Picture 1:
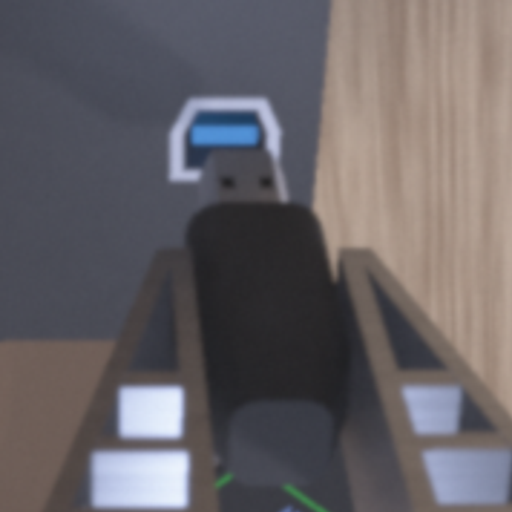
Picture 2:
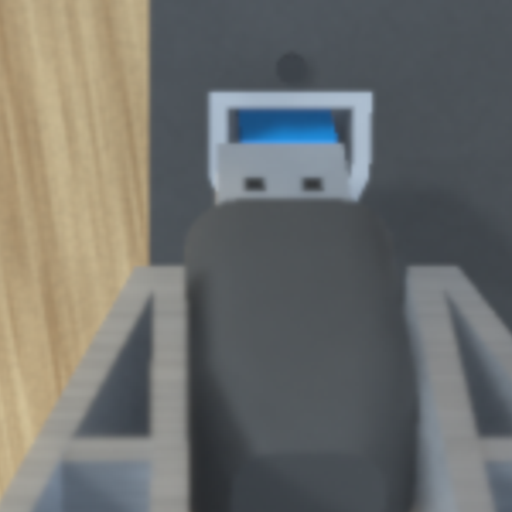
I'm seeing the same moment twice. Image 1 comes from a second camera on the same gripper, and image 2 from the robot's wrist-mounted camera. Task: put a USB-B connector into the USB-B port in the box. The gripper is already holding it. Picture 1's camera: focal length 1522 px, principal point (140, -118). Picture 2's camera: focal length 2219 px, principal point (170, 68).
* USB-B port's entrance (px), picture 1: (225, 139)
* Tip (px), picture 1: (240, 180)
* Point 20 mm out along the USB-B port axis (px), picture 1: (242, 283)
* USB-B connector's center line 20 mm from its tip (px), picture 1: (261, 317)
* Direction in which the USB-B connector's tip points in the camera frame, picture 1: [-0.03, -0.39, 0.92]
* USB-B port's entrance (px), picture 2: (289, 161)
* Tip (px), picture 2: (278, 192)
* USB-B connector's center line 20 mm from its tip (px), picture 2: (293, 362)
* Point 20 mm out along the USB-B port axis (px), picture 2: (306, 292)
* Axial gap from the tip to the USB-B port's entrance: 6 mm
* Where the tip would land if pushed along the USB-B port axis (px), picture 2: (274, 157)
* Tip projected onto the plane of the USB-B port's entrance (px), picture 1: (235, 142)
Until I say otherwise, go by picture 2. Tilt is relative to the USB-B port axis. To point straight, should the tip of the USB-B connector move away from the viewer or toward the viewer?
away
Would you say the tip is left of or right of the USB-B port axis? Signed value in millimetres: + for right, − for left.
-1
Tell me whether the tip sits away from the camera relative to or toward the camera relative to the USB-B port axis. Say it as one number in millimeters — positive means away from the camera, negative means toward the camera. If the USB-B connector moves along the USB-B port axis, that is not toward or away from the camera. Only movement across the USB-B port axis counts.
0
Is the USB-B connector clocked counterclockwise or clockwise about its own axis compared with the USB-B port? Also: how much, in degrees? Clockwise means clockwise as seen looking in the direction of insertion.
0°
